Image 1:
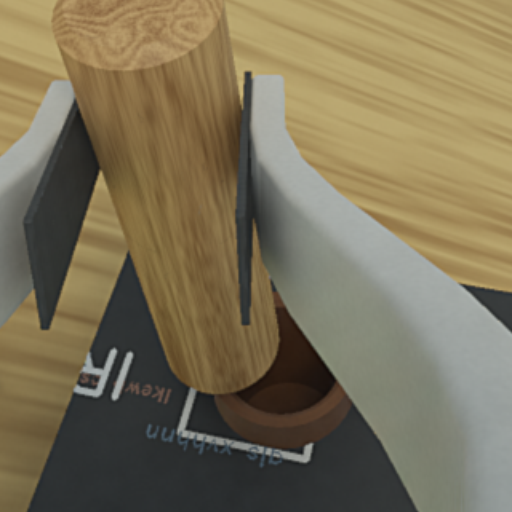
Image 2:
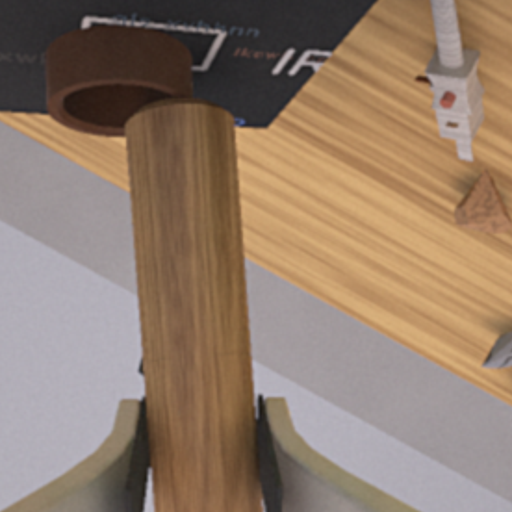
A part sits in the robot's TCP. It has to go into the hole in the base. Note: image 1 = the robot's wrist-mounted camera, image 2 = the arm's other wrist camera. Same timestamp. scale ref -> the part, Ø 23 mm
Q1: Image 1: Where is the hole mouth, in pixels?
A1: (282,356)
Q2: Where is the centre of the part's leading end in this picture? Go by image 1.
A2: (223,345)
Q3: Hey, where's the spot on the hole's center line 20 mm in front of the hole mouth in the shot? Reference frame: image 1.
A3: (278,304)
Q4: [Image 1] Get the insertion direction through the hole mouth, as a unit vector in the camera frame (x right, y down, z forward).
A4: [0.05, 0.66, 0.75]
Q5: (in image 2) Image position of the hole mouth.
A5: (121,111)
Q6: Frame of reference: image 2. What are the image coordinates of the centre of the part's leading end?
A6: (179,116)
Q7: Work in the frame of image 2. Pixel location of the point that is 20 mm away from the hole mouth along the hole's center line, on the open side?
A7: (124,208)
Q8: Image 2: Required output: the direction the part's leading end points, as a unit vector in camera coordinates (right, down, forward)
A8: [-0.07, -1.00, -0.01]
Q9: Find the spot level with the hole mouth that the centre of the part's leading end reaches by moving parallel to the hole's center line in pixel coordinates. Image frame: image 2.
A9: (179,114)
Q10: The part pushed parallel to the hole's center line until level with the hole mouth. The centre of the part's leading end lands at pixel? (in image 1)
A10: (223,346)
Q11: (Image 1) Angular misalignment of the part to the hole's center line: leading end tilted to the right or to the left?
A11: right
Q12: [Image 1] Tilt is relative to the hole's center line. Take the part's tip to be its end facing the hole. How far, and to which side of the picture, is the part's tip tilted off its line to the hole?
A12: 2° to the right
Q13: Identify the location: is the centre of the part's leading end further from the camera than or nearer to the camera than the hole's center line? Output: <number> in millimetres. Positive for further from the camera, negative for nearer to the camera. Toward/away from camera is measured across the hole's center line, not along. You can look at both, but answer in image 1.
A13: 3.9
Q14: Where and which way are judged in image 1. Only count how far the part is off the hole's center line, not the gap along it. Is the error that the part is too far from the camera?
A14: Yes
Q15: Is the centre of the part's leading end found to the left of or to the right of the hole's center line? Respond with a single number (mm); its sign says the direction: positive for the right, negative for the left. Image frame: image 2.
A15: 12.0
